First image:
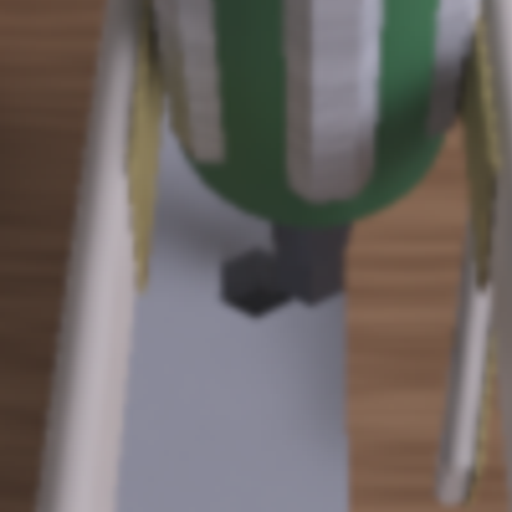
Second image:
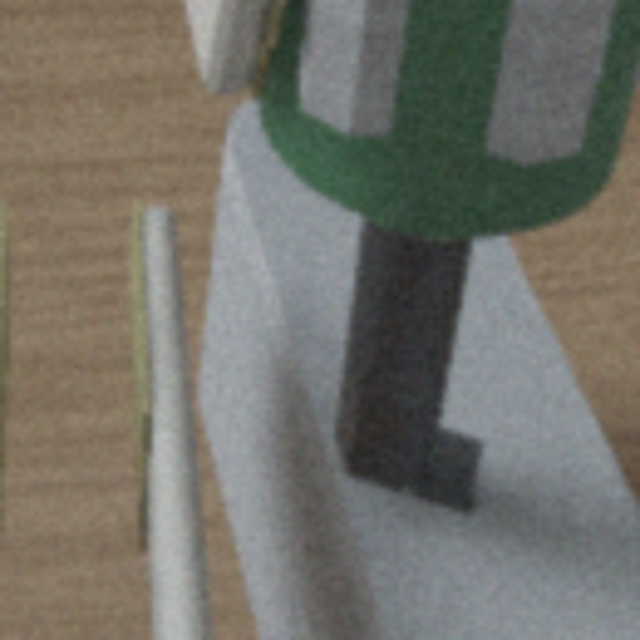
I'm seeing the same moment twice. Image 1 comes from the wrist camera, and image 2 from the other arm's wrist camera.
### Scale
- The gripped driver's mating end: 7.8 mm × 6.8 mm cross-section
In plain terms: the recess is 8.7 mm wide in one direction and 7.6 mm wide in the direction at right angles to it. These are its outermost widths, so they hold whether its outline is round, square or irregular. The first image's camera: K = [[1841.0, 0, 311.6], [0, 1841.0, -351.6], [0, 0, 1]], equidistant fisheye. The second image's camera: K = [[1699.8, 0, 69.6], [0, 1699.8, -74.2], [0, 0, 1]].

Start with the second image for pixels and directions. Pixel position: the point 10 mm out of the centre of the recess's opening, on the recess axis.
[470, 384]
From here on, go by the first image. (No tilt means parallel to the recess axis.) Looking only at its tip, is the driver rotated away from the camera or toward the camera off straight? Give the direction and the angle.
Away from the camera, 2°
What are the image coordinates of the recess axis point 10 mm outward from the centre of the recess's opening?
[251, 236]
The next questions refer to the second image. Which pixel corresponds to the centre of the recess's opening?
[449, 468]
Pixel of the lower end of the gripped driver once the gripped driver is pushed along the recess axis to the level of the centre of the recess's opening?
[378, 472]
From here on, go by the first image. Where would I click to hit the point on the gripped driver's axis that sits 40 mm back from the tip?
[311, 69]
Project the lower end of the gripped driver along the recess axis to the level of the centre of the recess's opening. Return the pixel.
[311, 284]
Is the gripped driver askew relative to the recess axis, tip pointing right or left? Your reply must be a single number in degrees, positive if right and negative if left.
-1
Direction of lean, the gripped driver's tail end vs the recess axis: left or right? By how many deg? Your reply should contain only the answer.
Right, 1 degree
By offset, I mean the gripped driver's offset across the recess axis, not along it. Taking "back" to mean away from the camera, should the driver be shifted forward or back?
back
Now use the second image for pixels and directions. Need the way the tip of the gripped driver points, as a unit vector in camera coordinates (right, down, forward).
[-0.01, 0.84, 0.54]
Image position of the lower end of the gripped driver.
[382, 455]
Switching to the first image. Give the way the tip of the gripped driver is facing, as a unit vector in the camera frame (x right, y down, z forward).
[0.00, 0.71, 0.70]
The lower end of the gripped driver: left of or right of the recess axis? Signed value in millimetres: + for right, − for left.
6
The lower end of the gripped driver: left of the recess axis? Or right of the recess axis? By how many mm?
Right, 6 mm
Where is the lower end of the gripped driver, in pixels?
[311, 275]
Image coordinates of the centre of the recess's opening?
[256, 282]
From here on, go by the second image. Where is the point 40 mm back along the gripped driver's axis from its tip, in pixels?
[447, 43]
